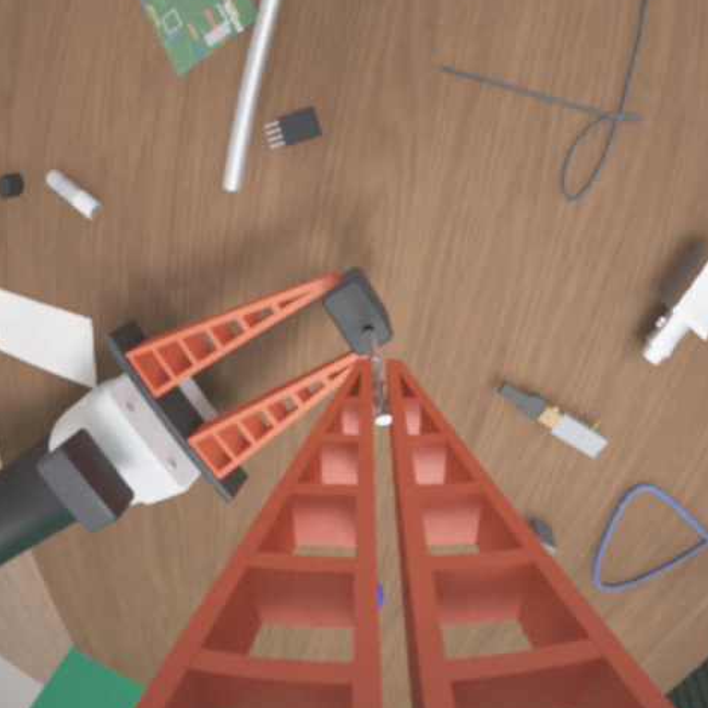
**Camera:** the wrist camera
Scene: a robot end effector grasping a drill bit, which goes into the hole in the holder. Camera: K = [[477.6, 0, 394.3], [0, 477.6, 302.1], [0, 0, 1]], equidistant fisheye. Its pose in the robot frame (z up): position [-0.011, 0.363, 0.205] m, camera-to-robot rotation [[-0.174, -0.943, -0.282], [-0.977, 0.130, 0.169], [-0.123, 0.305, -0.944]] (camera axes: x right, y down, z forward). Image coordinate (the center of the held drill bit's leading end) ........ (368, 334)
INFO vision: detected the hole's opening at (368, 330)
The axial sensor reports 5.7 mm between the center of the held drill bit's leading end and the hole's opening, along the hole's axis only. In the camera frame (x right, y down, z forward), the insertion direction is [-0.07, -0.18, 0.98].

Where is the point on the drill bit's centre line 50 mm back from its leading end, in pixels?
(381, 401)

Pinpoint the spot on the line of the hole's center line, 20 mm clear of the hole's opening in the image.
(369, 346)

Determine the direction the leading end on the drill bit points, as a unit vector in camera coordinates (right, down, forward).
[-0.11, -0.26, 0.96]

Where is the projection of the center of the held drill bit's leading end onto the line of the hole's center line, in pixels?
(368, 334)

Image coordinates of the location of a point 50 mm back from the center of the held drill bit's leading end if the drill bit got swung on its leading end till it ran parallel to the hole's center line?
(372, 386)

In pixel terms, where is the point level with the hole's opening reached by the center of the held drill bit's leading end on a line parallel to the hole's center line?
(368, 330)

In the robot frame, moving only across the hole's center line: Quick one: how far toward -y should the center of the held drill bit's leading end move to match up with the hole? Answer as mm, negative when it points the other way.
0

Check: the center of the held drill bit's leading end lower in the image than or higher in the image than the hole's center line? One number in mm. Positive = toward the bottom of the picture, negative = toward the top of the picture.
0

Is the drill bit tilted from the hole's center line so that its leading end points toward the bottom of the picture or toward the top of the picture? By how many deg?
Up, 5°

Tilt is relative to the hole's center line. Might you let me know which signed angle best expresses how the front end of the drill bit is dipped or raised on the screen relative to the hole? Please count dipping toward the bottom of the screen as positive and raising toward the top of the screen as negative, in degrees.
-5°

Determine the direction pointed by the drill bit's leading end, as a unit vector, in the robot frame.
[0.00, 0.24, -0.97]

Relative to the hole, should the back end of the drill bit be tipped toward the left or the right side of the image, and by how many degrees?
Toward the left side, 2 degrees

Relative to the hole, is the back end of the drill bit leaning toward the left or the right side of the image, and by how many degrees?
Toward the right side, 2 degrees
